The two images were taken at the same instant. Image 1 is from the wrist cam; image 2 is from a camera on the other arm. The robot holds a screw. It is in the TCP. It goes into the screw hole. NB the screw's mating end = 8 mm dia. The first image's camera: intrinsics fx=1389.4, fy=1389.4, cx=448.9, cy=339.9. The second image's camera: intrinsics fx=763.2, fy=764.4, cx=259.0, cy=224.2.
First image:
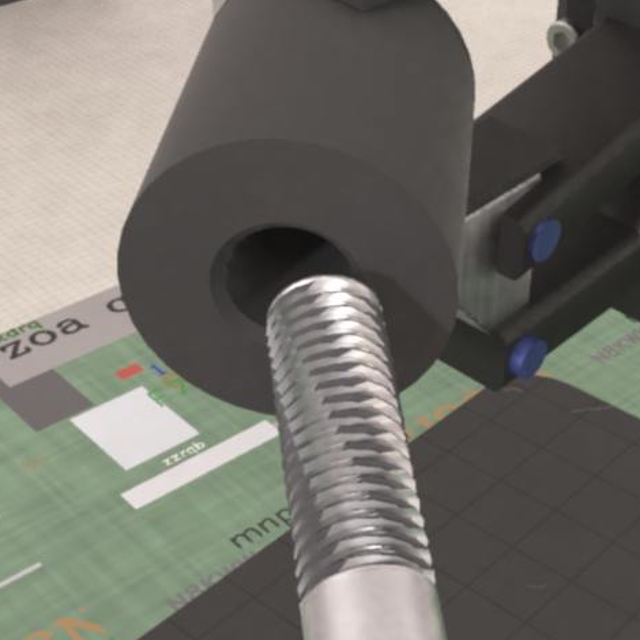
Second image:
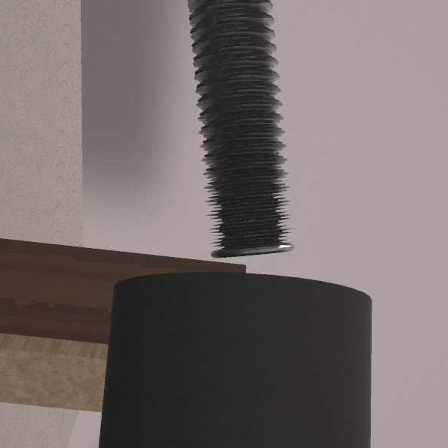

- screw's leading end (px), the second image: x=253, y=254
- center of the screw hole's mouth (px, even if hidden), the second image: x=243, y=297
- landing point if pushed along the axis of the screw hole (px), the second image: x=251, y=292
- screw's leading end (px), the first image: x=323, y=313
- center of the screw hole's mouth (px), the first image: x=287, y=289
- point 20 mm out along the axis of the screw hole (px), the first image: x=238, y=489
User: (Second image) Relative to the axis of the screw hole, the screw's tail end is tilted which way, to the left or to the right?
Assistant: left
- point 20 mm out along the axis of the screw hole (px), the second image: x=253, y=99
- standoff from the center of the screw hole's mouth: 3 mm
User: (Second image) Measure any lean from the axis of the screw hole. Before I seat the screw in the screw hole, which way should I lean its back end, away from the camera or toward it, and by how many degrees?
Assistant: Away from the camera, by 13.6 degrees.
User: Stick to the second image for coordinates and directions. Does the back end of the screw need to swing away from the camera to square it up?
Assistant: Yes
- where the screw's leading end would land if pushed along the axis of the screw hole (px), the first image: x=329, y=283
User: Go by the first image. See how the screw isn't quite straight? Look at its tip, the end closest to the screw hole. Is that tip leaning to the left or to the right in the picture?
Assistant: Left
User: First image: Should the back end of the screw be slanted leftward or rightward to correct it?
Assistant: It should be slanted leftward.
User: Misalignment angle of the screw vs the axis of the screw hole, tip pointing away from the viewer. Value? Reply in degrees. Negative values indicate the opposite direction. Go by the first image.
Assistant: -5.6
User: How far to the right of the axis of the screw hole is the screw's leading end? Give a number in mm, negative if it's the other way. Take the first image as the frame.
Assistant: 3
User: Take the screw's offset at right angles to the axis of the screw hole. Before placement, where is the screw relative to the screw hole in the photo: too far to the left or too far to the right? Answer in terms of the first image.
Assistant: It's too far to the right.
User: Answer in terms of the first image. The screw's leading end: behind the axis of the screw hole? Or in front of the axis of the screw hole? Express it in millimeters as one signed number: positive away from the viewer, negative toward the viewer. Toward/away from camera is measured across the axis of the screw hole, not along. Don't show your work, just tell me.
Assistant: -1
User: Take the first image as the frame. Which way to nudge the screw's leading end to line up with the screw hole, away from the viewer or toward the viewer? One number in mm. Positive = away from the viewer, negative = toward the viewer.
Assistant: 1
